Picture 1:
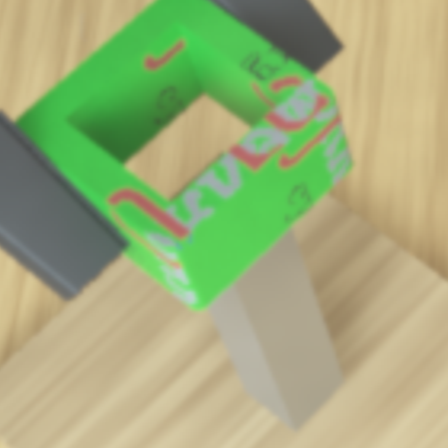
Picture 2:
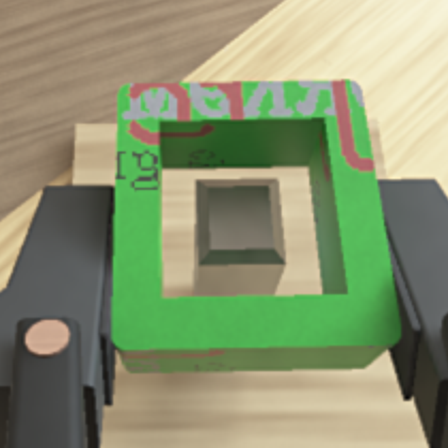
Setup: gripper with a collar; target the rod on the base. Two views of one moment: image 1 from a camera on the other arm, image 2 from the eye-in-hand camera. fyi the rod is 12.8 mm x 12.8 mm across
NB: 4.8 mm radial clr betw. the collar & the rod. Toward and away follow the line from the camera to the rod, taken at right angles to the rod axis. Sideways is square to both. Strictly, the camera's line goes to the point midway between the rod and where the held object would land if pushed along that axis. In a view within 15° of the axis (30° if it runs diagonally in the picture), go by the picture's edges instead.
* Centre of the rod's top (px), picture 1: (218, 194)
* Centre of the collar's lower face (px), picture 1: (202, 178)
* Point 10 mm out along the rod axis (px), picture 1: (204, 158)
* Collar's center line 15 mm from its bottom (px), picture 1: (180, 123)
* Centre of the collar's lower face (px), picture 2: (239, 243)
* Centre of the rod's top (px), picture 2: (240, 216)
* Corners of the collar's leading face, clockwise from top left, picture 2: (126, 136), (339, 132), (373, 369), (121, 374)
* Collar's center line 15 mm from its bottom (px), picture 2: (245, 210)
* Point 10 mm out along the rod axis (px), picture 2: (244, 194)
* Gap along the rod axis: 0.0002 m
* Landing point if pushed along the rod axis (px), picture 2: (239, 243)
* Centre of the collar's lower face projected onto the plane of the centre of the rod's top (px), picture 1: (202, 179)
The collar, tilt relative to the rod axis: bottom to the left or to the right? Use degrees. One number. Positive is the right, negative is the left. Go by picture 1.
0
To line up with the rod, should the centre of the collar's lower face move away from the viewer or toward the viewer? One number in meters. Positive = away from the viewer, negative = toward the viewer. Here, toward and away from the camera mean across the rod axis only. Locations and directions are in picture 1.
-0.0037
